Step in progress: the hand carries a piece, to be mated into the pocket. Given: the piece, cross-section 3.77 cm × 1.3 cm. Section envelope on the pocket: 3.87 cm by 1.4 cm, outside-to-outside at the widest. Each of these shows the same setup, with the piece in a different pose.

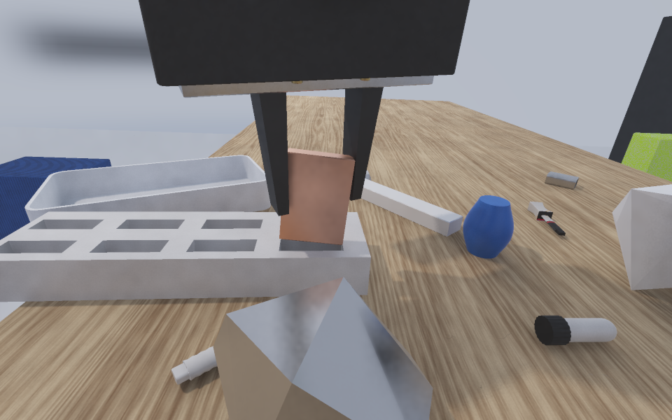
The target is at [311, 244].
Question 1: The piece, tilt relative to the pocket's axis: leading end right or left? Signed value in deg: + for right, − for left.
-6

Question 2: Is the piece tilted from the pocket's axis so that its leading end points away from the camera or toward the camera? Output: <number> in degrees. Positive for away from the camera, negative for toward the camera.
-4

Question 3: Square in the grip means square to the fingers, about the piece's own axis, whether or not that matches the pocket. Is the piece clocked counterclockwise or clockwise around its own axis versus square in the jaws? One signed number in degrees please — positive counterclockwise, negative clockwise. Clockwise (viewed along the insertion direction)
-25
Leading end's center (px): [311, 237]

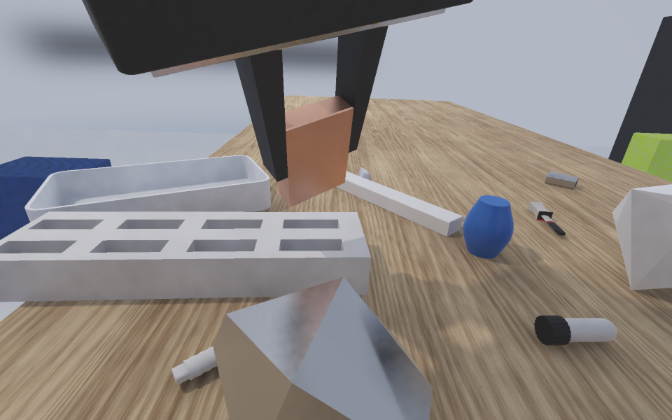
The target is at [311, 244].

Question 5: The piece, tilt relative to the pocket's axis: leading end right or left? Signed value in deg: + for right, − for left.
0

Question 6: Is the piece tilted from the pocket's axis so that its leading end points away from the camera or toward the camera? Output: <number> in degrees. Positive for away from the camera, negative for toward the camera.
25

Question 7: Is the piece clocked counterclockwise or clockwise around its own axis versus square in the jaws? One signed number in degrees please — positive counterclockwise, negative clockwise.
0
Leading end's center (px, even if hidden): [312, 188]

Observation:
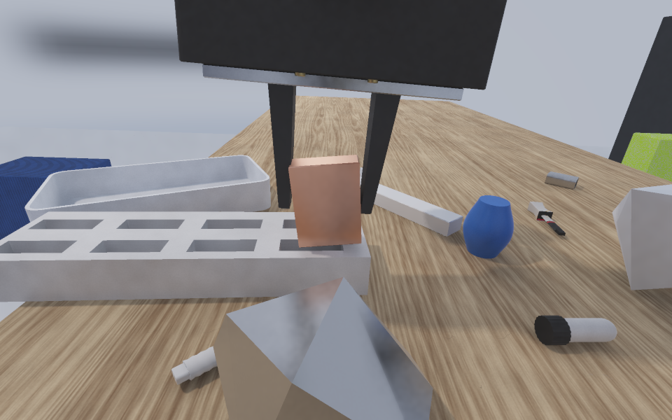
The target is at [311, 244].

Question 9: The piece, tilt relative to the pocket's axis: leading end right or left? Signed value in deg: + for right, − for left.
5

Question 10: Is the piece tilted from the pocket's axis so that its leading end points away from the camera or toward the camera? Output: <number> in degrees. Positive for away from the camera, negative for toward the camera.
4

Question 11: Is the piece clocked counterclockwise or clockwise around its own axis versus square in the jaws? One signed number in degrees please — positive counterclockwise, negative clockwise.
0
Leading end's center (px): [330, 240]

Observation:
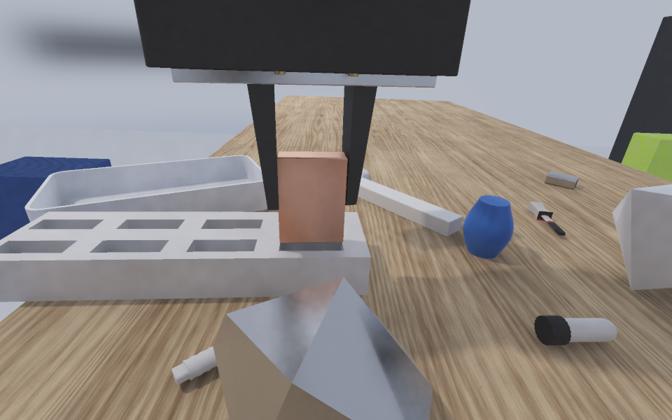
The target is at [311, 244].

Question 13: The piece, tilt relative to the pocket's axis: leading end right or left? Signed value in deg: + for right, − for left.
0

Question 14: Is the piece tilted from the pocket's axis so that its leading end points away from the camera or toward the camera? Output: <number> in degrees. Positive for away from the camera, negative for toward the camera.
0

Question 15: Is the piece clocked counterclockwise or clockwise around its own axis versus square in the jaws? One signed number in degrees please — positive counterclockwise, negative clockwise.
-8
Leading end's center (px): [311, 237]
